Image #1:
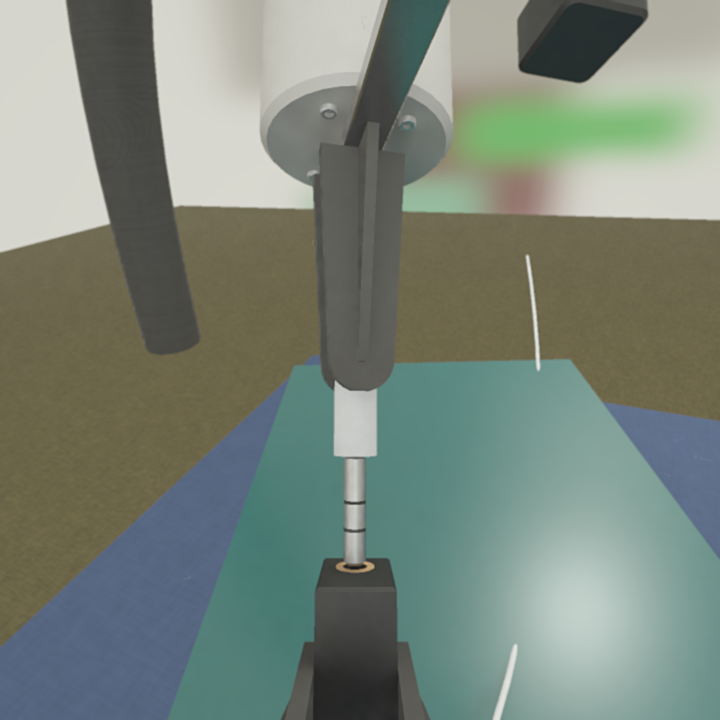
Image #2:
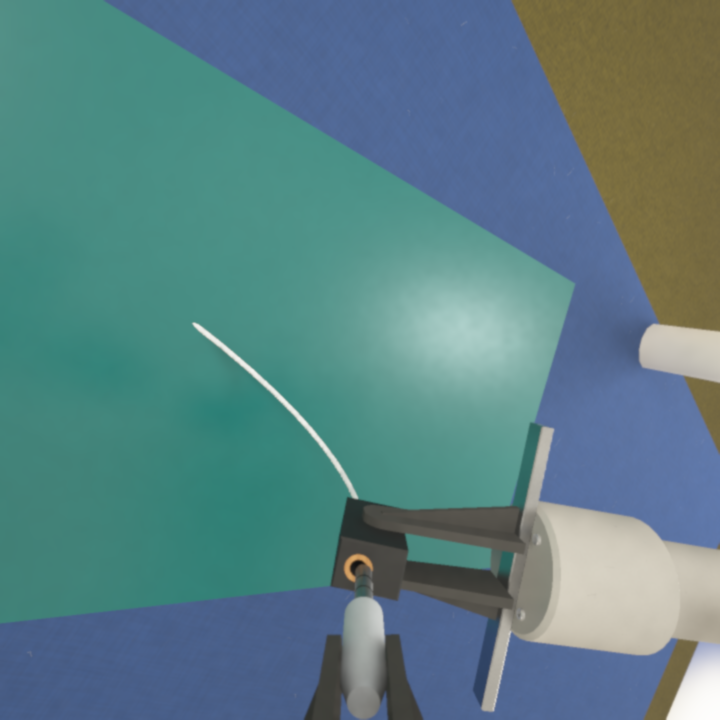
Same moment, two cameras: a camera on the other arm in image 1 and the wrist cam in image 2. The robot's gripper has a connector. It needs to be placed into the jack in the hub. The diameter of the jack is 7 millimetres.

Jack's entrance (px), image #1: [354, 566]
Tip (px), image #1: [354, 563]
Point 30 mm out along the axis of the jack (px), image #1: [355, 459]
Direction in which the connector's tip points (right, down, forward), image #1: [0.00, 0.99, -0.14]
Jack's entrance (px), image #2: [358, 568]
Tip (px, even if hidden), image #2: [363, 571]
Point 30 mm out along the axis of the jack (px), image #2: [355, 612]
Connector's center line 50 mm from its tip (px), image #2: [363, 657]
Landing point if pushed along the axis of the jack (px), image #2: [363, 569]
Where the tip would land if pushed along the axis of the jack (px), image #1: [354, 568]

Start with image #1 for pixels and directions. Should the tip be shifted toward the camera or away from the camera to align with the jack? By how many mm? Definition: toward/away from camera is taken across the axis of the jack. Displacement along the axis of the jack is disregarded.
Away, 2.1 mm

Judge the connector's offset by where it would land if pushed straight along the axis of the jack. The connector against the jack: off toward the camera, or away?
toward the camera

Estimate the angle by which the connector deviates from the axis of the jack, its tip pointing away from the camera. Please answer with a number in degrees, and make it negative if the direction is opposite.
1

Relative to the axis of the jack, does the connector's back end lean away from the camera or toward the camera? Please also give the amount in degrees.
Toward, 1°

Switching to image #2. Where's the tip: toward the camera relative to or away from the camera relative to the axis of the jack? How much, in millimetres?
Away, 0.4 mm
